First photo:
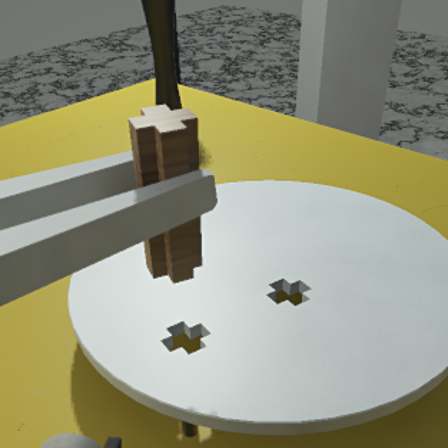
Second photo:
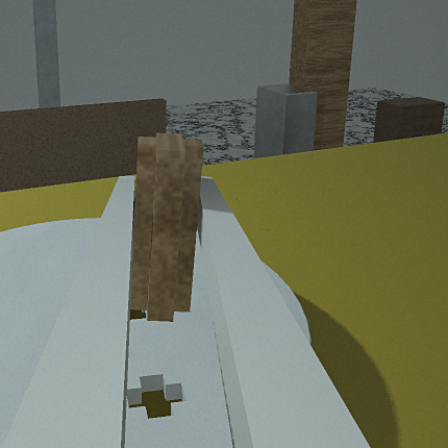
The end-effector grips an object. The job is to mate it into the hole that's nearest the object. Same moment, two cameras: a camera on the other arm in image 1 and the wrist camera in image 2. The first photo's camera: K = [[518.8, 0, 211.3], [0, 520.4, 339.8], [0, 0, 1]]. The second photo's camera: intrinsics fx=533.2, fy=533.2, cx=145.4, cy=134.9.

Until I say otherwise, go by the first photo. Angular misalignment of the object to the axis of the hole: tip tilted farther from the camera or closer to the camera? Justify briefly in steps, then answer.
If it were straight, the object would be seen about 56° from end-on
It's seen about 53° from end-on
Its top leans 56 - 53 = 3° closer to the camera, so its tip points farther from the camera
Final answer: farther

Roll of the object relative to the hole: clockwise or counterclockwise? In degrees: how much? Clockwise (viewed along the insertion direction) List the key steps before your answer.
Across its tip, its midline runs from (149, 272) to (198, 260)
Matched to the hole, that would run from (151, 275) to (196, 257)
So it's rolled about 9° clockwise
Final answer: 9° clockwise

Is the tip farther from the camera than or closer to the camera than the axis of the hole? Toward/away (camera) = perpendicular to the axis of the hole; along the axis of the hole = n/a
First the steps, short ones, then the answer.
The first photo: tip at (174, 266), hole at (185, 337)
The second photo: tip at (159, 303), hole at (155, 395)
Let g be the gap along the axis, d the offset away from the first photo's camera, and s the offset to the right in the first photo
s ≈ -1.1 mm
In the first photo it looks 19.4 mm out along the axis: 0.75 g + 0.66 d = 19.4
In the second photo it looks 0.9 mm across the axis (right is positive): -0.96 d + 0.27 s = 0.9
Solving: g = 27.0 mm, d = -1.2 mm
Final answer: closer

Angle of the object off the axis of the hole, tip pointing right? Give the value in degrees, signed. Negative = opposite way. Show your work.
Tip at (174, 266)
30 mm back along its center line: (166, 160)
If it were straight, that would be at (162, 158)
The difference has a component of 3.4 px right
At about 4.32 px/mm, that's 3.4 / 4.32 = 0.8 mm
Its top leans asin(0.8 / 30) = 2° that way, so its tip points left
Final answer: -2

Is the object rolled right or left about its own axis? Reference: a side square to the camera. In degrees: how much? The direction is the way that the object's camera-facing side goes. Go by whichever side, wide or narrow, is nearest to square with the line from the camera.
17° right
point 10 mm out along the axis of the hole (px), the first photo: (183, 311)
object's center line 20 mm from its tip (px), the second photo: (164, 225)
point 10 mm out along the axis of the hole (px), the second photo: (155, 361)
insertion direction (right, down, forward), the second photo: [0.01, 0.97, 0.26]
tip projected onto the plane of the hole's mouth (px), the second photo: (159, 399)
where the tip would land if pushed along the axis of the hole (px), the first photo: (182, 340)
